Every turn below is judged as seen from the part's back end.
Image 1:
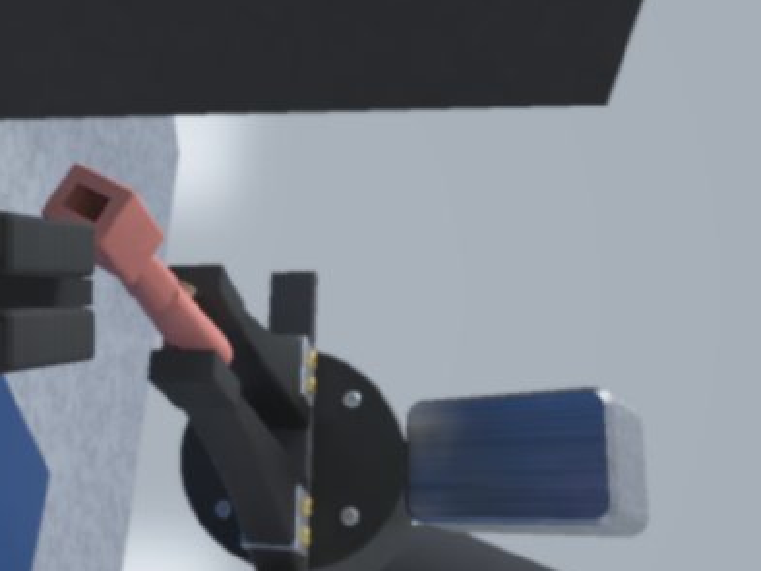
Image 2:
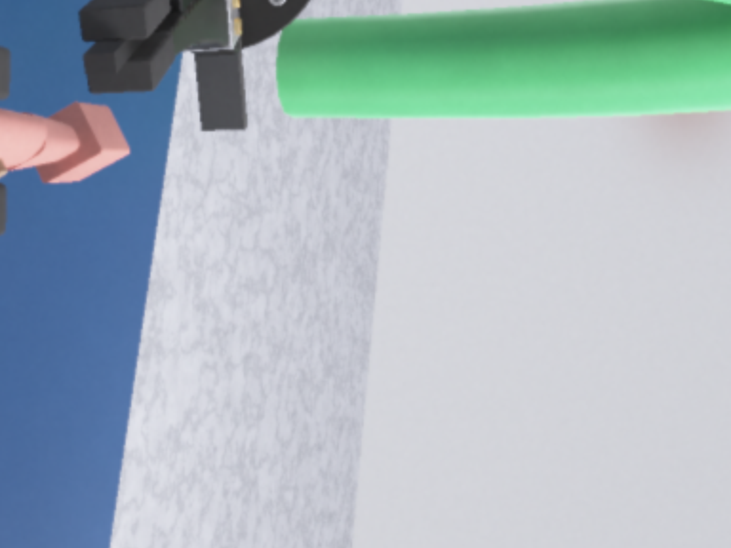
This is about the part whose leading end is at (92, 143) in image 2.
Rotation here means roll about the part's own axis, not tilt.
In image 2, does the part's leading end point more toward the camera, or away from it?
away
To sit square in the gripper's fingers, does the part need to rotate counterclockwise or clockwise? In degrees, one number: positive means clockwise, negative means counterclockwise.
29
